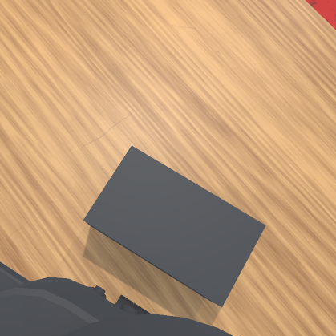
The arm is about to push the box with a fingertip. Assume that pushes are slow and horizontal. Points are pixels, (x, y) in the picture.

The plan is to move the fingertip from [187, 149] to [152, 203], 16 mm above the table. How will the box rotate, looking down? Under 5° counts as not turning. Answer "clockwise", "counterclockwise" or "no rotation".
counterclockwise
